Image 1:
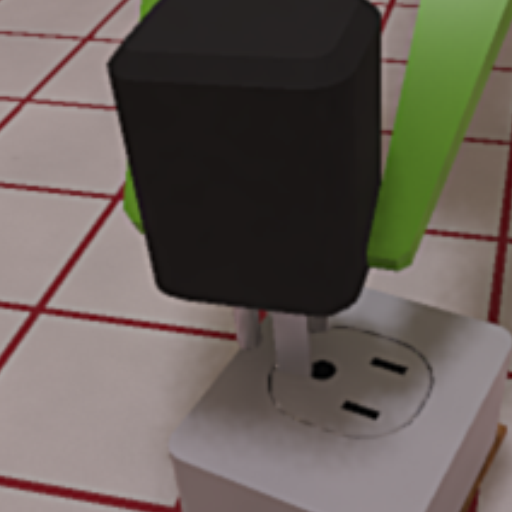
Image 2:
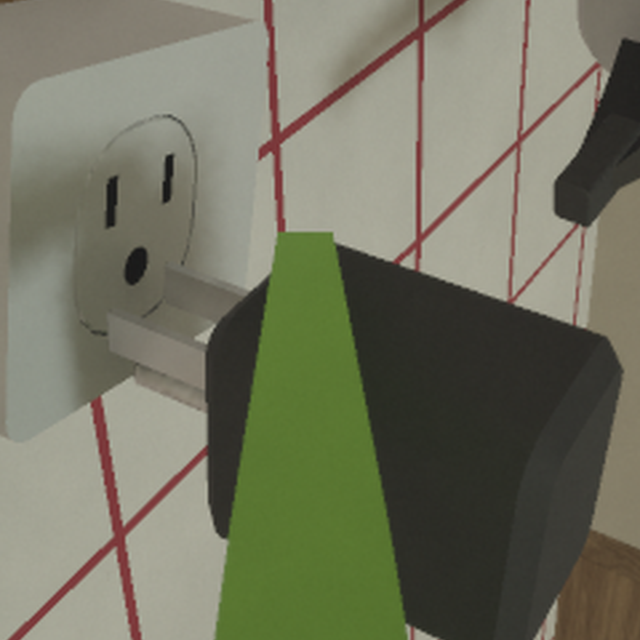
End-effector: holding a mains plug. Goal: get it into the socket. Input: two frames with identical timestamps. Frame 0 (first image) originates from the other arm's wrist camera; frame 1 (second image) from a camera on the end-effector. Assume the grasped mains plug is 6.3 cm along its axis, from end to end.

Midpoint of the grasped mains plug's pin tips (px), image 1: [278, 347]
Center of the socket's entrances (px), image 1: [350, 379]
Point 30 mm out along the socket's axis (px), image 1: [351, 250]
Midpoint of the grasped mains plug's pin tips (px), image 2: [139, 334]
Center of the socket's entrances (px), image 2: [138, 225]
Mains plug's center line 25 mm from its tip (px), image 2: [295, 397]
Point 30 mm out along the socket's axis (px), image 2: [334, 288]
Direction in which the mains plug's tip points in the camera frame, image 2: [-0.87, -0.30, 0.40]
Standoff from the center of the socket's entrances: 1.7 mm
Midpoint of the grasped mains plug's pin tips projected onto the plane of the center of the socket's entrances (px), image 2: [129, 330]
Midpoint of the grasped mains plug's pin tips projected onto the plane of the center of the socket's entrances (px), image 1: [279, 353]
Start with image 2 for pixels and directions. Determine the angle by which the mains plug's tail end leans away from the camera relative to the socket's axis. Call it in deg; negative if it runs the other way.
1
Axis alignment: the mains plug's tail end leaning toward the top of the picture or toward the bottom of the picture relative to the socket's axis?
Down
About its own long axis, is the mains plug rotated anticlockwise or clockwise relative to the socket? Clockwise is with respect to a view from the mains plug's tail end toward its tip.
Anticlockwise
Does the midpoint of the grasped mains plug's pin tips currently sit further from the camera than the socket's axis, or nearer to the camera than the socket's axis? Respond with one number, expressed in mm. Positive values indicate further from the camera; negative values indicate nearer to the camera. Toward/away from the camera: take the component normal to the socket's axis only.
6.9
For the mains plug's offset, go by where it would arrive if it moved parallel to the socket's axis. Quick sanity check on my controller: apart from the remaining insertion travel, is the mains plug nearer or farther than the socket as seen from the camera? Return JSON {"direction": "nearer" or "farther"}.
{"direction": "farther"}
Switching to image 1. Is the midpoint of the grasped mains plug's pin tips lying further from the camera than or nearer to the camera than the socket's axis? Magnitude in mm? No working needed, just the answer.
7.8 mm further
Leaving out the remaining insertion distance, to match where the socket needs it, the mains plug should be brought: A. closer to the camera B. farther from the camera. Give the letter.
A
